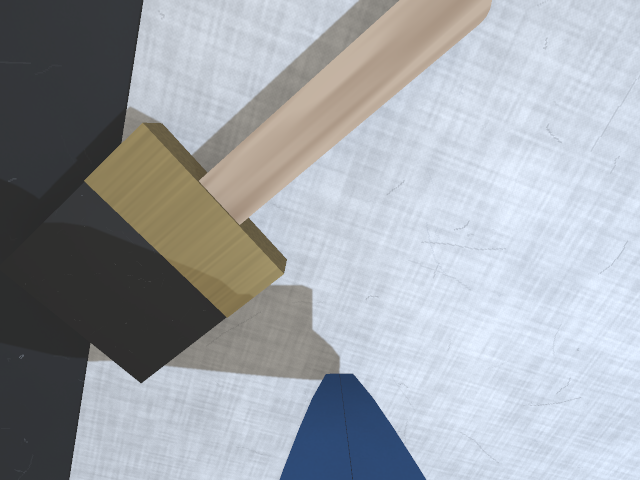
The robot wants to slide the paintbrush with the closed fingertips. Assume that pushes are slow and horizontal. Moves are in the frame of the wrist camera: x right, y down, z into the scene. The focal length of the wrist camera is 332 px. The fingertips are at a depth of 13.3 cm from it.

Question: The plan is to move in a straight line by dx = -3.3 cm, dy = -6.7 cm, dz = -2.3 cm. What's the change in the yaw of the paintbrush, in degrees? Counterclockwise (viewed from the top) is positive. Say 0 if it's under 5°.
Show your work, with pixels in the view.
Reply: The push goes from (338, 382) to (242, 210).
In the view, it goes mostly up.
The center of mass is at (207, 214).
The push's line passes right of the center of mass.
Pushing up, right of the center of mass, turns it counterclockwise.
Answer: 17
